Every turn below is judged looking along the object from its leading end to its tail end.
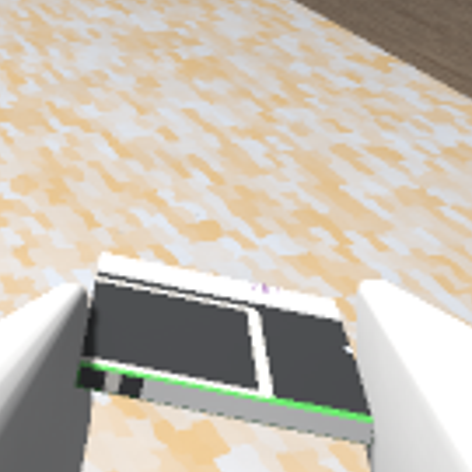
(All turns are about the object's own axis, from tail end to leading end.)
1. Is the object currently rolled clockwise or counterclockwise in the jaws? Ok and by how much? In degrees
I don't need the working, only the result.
counterclockwise, 13°
